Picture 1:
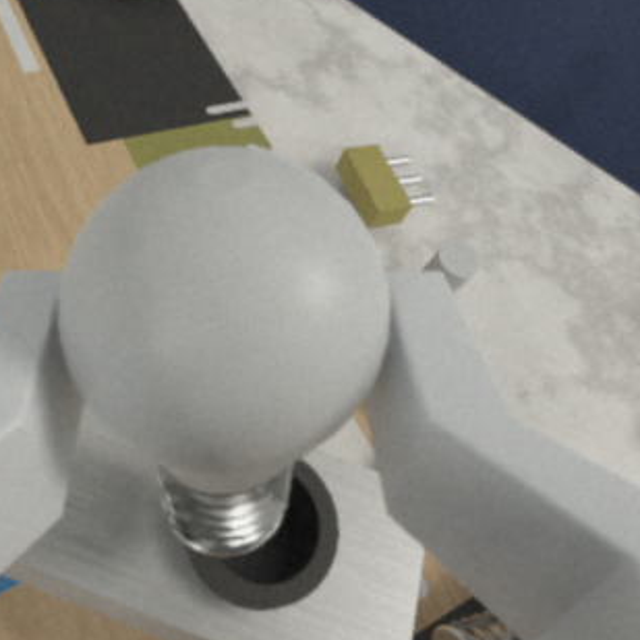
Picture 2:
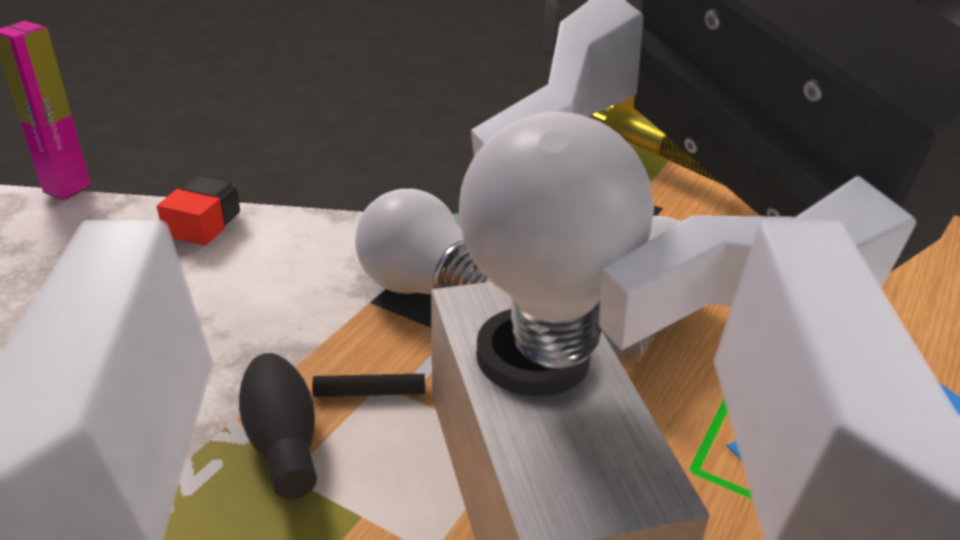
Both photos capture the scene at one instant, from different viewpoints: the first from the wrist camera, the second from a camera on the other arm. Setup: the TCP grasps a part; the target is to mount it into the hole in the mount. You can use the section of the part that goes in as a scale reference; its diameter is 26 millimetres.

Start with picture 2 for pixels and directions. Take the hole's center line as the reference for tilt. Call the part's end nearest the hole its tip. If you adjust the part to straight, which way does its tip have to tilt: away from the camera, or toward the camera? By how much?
Toward the camera, 19 degrees
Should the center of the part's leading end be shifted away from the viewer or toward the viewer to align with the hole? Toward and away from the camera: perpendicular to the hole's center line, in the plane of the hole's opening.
away
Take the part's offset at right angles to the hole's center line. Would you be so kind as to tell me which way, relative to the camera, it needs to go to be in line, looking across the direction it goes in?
Away from the camera
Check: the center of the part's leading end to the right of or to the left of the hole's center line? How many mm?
6.6 mm right
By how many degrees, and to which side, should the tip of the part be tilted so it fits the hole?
4° to the left
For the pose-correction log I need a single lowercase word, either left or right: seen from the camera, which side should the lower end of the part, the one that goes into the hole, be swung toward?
left
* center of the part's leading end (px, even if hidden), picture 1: (224, 498)
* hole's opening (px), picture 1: (264, 521)
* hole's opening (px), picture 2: (534, 342)
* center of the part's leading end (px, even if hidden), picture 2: (557, 331)
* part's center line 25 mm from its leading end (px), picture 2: (556, 282)
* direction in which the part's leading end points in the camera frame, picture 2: [0.09, 0.59, 0.80]
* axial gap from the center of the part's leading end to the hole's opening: 13.6 mm
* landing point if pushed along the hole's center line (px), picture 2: (553, 366)
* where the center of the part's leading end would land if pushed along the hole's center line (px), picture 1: (212, 511)
